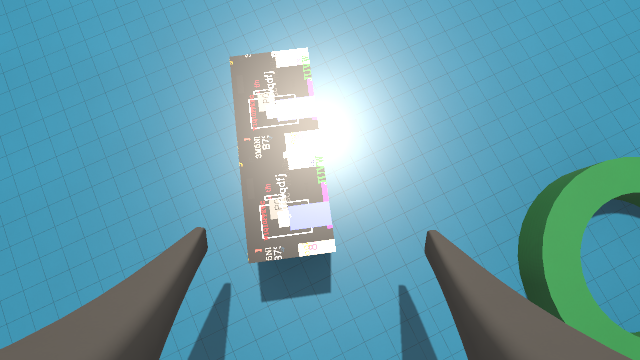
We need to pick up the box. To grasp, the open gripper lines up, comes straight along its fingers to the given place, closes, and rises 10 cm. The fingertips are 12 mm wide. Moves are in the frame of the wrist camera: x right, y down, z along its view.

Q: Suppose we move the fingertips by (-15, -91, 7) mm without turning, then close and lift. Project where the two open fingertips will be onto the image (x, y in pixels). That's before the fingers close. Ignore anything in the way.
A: (178, 26) and (387, 29)

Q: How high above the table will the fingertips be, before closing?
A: 74 mm

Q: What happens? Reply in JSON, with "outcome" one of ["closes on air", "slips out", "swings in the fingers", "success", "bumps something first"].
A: {"outcome": "closes on air"}

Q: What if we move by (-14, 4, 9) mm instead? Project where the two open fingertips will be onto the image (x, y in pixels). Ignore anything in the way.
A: (182, 243) and (388, 246)

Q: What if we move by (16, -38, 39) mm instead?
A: (260, 154) and (434, 156)

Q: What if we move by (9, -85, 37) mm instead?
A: (247, 62) and (422, 65)

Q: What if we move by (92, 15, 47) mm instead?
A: (403, 253) and (570, 255)
